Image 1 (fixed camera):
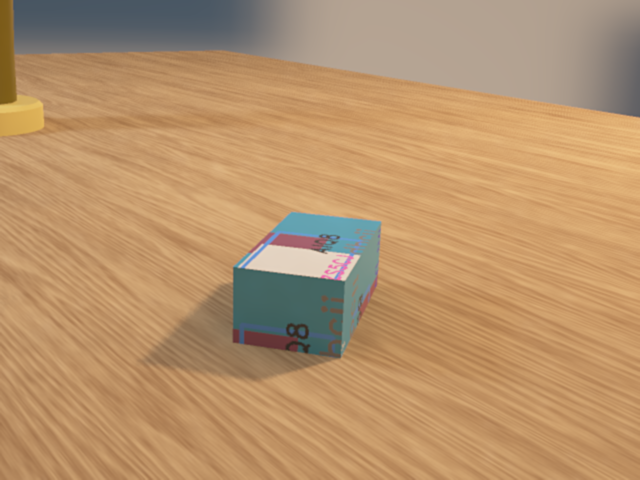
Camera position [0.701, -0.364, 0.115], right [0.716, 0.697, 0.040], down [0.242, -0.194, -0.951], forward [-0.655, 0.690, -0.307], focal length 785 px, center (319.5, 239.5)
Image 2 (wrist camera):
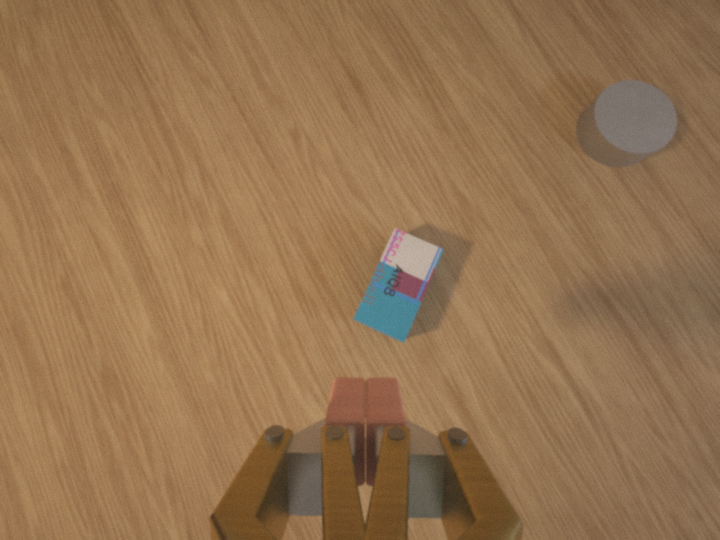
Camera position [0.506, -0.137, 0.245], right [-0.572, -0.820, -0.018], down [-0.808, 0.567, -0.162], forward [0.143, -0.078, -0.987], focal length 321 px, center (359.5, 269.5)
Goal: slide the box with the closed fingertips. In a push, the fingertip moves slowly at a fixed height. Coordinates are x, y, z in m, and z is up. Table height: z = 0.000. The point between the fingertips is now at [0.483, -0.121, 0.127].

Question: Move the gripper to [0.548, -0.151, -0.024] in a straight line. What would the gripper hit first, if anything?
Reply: The box
